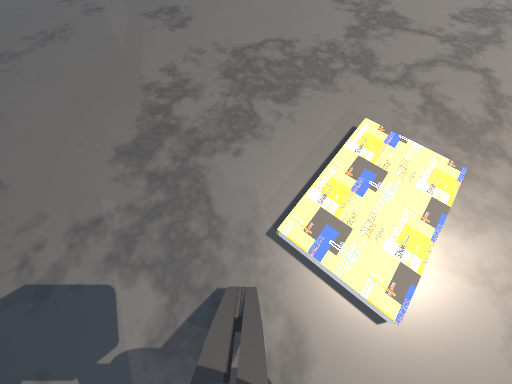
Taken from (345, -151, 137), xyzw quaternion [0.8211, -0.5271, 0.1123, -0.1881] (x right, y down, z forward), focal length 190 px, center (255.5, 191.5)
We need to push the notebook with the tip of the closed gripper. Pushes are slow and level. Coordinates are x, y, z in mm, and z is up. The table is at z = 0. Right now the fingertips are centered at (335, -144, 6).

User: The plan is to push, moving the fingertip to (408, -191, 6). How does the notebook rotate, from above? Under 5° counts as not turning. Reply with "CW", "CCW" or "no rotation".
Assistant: no rotation
